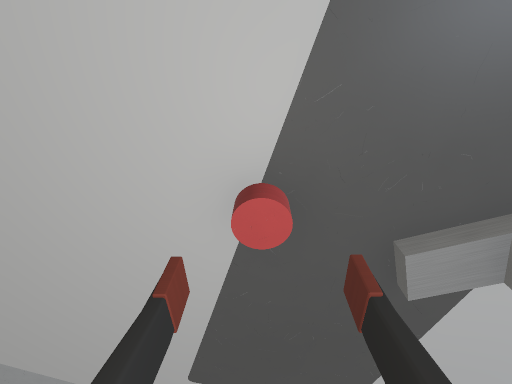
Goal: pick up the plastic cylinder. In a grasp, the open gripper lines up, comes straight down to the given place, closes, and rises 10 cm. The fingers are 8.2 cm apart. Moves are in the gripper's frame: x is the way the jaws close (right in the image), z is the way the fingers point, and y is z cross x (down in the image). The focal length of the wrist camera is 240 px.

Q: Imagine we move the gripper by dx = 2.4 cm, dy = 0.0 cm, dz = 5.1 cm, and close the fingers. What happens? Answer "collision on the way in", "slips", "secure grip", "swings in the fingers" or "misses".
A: collision on the way in
